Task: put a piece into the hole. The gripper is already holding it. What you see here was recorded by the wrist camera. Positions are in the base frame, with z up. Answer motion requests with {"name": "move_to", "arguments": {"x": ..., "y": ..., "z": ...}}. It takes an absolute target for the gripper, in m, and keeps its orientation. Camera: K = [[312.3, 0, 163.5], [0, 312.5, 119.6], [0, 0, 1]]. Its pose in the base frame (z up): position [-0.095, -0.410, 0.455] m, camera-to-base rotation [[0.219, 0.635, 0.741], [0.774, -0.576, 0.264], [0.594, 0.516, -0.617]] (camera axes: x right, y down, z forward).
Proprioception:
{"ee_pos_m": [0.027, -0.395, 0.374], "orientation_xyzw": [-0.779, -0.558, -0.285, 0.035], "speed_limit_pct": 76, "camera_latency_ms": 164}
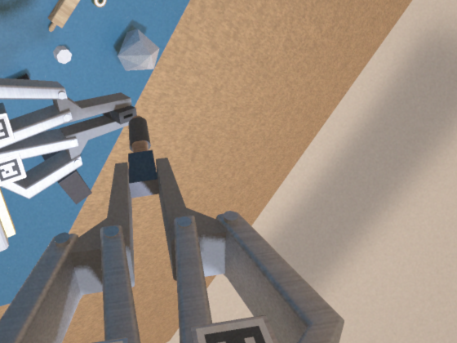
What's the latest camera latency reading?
164 ms
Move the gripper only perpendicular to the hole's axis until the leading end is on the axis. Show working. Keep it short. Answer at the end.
Now at [0.027, -0.395, 0.374]
Move by [0.000, -0.003, 0.000]
x: 0.027 + 0.000 = 0.027
y: -0.395 - 0.003 = -0.398
z: 0.374 + 0.000 = 0.374
Answer: {"name": "move_to", "arguments": {"x": 0.027, "y": -0.398, "z": 0.374}}
